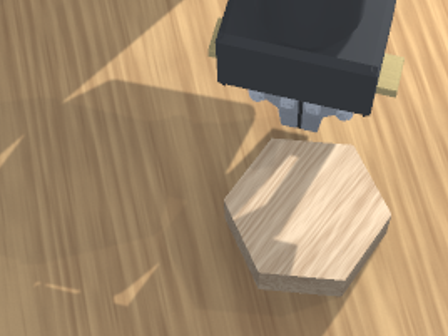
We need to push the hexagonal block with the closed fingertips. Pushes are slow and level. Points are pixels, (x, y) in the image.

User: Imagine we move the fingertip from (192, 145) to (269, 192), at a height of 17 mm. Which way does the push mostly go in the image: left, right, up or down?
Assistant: right

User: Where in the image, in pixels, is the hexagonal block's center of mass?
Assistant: (306, 216)

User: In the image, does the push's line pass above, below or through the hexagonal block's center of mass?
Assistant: Through it

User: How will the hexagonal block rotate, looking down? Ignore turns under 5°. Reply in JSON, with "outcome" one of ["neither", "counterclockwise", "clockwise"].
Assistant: {"outcome": "neither"}
